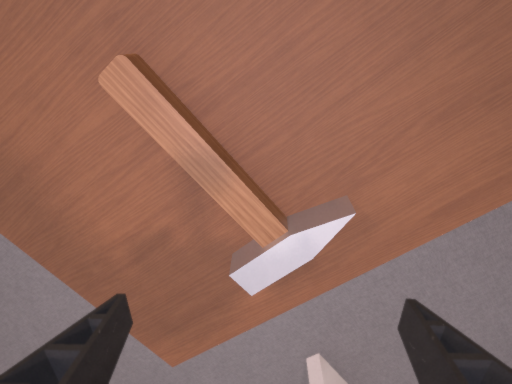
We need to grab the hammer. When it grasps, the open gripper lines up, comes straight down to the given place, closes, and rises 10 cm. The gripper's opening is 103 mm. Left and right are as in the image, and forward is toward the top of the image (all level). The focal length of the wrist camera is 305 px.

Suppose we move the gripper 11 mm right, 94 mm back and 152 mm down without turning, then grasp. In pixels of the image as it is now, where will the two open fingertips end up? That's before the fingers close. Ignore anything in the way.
(221, 255) and (328, 257)

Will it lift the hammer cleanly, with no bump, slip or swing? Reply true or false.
false

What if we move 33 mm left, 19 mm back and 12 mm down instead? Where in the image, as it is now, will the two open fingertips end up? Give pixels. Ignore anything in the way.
(74, 318) and (304, 322)

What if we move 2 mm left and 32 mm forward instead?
(107, 240) and (417, 244)

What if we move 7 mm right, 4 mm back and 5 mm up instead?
(144, 328) and (423, 333)

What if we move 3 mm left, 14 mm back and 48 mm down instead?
(164, 258) and (354, 261)

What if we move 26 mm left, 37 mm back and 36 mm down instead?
(121, 304) and (310, 308)
